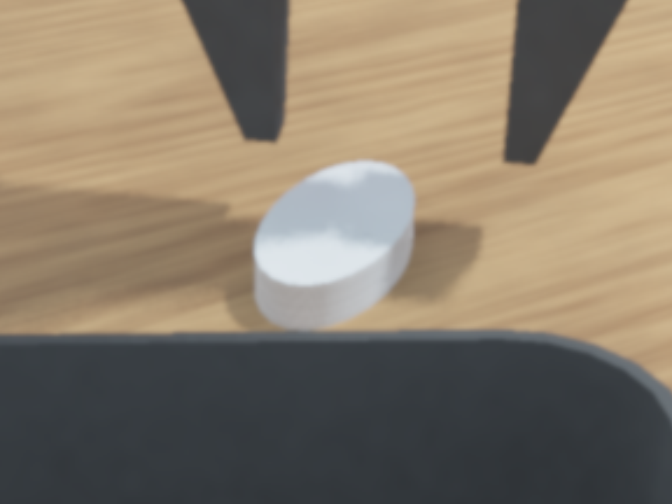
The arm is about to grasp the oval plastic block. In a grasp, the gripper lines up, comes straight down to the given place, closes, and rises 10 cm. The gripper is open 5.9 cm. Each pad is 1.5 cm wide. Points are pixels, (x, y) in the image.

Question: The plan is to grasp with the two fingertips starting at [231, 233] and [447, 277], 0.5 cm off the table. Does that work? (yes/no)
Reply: yes
